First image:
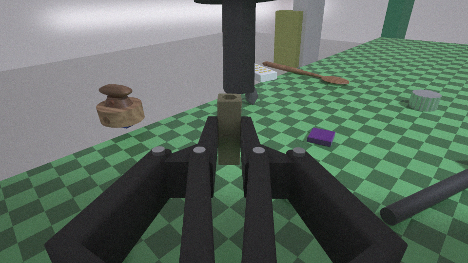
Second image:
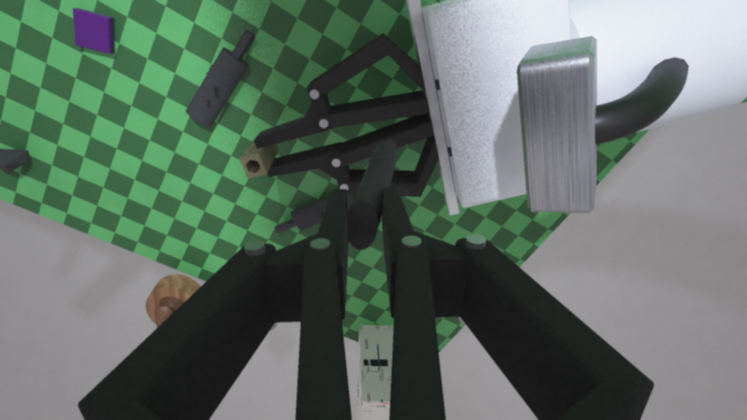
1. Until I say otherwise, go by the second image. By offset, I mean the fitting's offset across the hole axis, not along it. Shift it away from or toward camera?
Away
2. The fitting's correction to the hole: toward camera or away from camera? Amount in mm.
Away from camera, 40 mm.
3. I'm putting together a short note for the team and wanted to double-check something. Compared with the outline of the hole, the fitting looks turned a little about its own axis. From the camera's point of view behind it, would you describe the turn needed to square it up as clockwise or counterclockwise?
Counterclockwise
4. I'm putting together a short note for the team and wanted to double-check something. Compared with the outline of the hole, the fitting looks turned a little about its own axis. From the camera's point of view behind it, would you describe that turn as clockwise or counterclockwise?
Clockwise
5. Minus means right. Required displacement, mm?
59 mm
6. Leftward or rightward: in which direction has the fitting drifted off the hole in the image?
Rightward
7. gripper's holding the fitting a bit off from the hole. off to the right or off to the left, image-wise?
to the right
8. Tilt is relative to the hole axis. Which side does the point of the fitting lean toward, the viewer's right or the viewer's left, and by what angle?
The viewer's right, 9°
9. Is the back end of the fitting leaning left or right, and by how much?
Left, 9°
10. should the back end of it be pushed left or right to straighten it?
right
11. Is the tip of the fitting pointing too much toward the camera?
Yes
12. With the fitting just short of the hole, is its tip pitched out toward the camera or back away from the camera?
Out toward the camera
